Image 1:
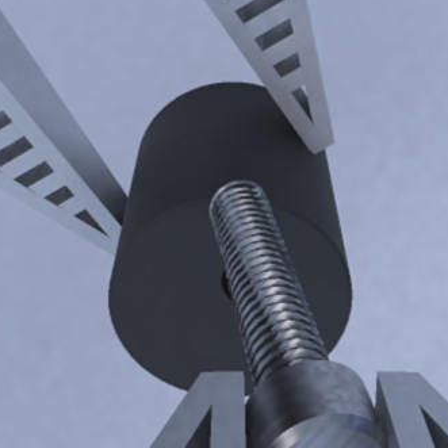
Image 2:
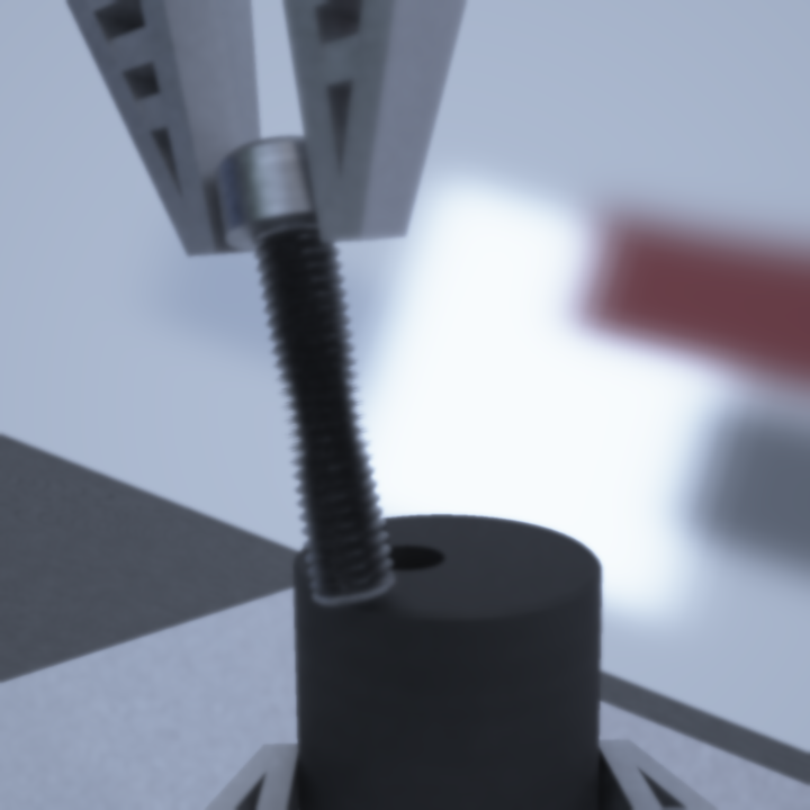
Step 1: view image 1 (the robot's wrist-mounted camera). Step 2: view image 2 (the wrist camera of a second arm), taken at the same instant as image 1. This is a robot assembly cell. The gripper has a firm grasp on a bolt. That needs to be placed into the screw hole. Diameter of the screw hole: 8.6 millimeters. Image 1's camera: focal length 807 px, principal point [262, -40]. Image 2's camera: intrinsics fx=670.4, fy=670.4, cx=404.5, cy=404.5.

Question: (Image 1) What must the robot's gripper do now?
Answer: Tilt the bolt's tail end 11° left, pivoting on its tip. Move the bolt 2 mm right and 13 mm to the far side. Then slide it straight in.
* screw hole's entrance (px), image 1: [252, 281]
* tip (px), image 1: [238, 204]
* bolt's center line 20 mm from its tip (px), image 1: [272, 311]
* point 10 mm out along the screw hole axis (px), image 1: [253, 335]
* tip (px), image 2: [354, 591]
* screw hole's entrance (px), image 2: [406, 557]
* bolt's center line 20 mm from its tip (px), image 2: [318, 378]
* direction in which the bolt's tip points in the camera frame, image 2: [0.17, 0.99, 0.01]
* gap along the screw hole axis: 1 mm
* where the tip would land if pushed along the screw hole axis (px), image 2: [354, 600]
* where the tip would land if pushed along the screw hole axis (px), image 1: [238, 201]
